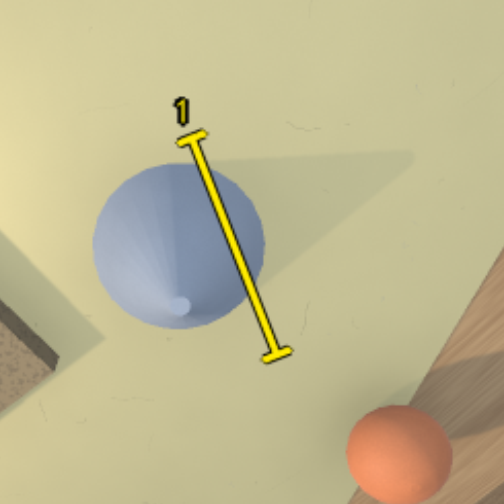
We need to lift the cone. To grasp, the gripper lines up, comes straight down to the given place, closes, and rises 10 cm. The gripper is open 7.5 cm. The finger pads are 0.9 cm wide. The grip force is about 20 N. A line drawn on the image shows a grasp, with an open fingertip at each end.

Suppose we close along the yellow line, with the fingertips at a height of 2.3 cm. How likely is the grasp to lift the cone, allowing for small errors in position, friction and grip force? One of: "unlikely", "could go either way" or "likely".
unlikely
